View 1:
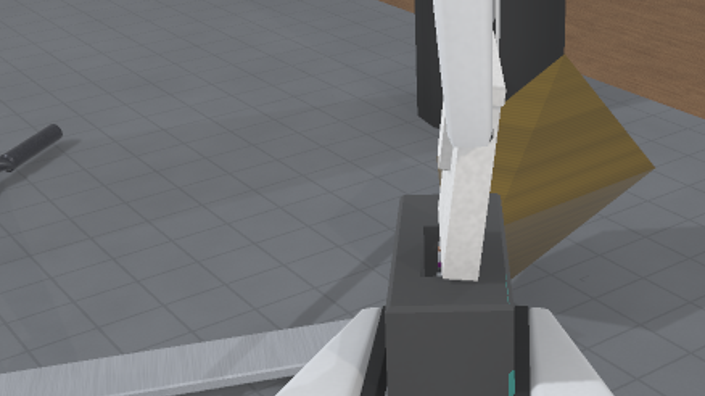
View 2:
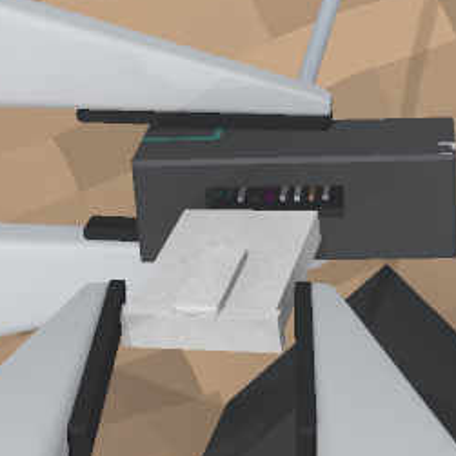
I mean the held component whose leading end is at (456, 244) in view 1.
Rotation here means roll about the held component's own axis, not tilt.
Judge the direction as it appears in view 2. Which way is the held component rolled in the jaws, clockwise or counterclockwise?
counterclockwise
